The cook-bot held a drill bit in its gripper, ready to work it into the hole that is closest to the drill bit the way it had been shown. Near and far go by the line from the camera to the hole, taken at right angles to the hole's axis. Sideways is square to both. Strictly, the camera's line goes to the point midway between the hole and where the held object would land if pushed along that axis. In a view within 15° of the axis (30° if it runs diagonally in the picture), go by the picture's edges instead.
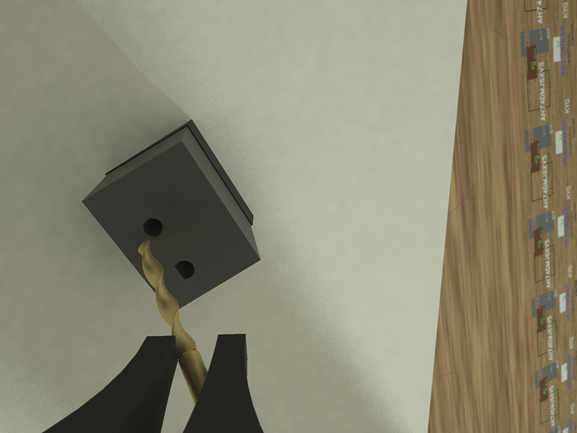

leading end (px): [143, 246]
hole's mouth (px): [152, 228]
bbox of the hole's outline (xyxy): [143, 219, 162, 236]
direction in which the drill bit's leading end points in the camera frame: [-0.47, -0.63, 0.62]

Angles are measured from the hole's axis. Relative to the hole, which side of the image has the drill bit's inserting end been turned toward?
Left

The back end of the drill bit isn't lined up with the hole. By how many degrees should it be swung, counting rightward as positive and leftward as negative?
-28°
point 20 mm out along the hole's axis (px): [142, 258]
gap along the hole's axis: 0.0032 m
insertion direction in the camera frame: [-0.17, -0.31, 0.94]
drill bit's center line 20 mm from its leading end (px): [167, 305]

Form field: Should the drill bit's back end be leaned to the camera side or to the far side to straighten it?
The back end should be leaned 16° to the camera side.
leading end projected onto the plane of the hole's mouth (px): [145, 241]
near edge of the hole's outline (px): [155, 219]

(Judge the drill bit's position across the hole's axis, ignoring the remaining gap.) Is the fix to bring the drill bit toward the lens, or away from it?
Toward the lens, 4.2 mm.

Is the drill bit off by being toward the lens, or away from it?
Away from the lens, 4.2 mm.
